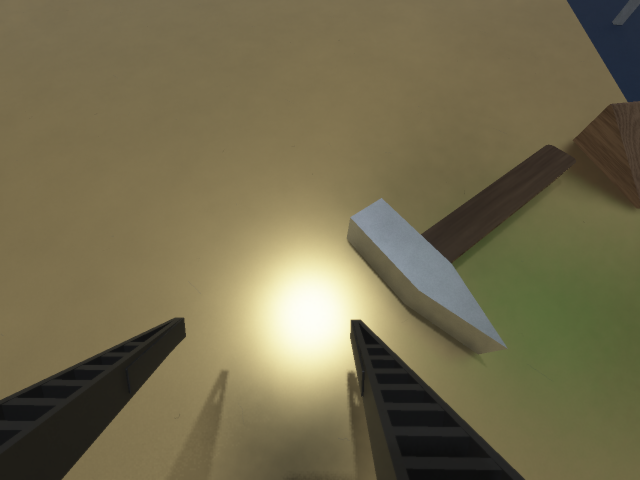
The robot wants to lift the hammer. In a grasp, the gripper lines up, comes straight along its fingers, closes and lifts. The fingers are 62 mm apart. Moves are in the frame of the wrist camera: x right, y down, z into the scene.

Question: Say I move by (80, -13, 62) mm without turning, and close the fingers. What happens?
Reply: It's held firmly, and lifts cleanly.

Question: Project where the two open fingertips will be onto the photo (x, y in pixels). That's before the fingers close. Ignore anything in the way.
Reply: (366, 271) and (466, 271)
